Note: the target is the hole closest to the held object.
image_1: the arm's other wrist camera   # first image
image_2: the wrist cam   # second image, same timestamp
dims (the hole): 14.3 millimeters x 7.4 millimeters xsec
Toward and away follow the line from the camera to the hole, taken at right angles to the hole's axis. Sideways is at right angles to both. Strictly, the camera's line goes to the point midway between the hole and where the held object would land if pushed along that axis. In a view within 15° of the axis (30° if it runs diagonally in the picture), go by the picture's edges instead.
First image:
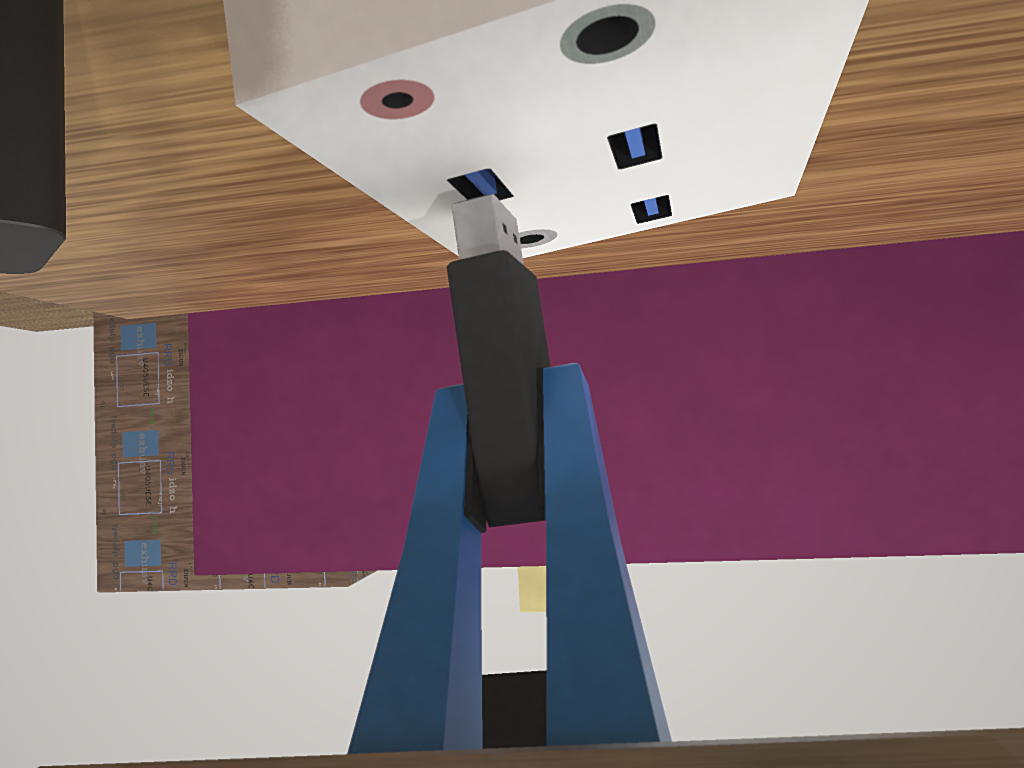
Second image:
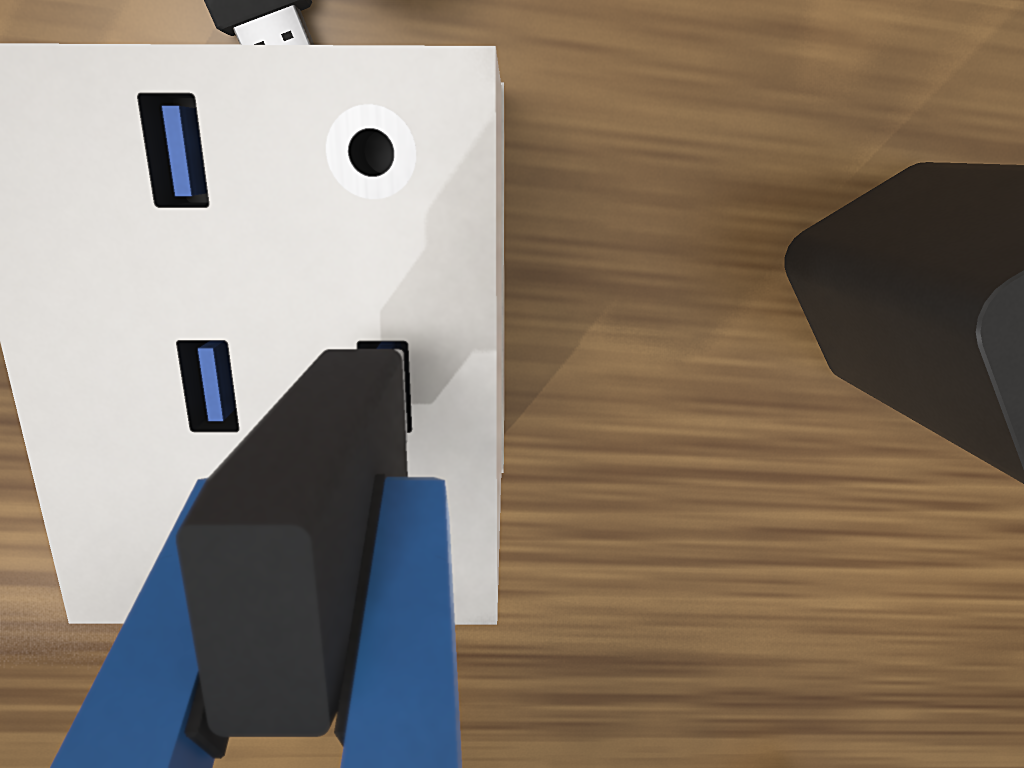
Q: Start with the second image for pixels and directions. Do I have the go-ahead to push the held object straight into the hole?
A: Yes. It's lined up and straight, so slide it straight in.
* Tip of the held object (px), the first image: (485, 211)
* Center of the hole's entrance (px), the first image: (481, 188)
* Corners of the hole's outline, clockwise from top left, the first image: (445, 179), (490, 167), (514, 196), (474, 206)
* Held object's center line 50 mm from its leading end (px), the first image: (531, 514)
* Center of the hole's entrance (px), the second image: (384, 387)
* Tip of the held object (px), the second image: (380, 397)
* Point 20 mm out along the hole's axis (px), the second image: (355, 443)
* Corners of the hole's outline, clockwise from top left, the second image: (356, 340), (408, 340), (412, 433), (362, 432)
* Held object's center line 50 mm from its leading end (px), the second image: (258, 634)
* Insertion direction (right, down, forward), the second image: [0.00, -0.32, 0.95]
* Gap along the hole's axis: 4.0 mm
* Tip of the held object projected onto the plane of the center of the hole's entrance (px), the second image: (384, 387)
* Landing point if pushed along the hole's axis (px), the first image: (481, 188)
